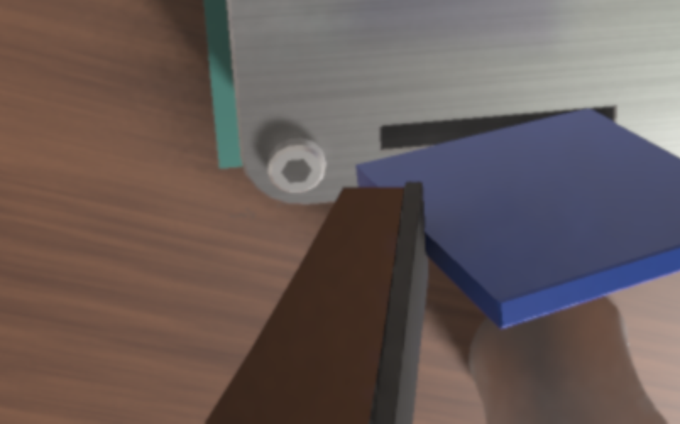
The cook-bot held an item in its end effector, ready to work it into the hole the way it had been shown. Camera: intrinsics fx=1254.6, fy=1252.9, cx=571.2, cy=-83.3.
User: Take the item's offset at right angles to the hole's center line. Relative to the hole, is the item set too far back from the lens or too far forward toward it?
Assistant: Too far forward toward the lens, 5.9 mm.

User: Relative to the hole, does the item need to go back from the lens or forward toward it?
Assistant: Back from the lens, 5.9 mm.

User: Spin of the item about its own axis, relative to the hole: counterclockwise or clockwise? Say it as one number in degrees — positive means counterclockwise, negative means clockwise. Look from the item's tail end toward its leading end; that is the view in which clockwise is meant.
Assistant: 1

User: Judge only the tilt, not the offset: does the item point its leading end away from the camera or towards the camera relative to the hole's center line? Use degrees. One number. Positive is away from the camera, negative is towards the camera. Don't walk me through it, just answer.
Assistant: 10

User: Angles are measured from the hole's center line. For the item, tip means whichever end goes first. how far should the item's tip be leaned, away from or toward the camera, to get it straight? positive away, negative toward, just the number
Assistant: -10°

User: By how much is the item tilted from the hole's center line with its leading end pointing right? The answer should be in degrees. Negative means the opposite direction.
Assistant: -18

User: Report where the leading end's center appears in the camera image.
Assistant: [477, 145]

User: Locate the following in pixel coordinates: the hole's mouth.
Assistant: [499, 128]

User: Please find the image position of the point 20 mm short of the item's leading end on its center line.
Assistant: [574, 214]

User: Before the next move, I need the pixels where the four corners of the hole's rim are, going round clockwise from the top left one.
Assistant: [379, 126], [615, 106], [614, 130], [380, 151]

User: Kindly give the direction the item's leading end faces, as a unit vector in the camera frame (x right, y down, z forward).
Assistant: [-0.46, -0.12, 0.88]

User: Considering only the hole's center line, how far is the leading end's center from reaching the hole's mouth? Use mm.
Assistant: 10.8 mm

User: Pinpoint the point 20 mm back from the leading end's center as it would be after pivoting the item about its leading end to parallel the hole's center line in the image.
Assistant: [510, 278]

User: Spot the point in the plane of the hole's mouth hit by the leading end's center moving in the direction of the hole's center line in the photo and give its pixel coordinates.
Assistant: [463, 88]
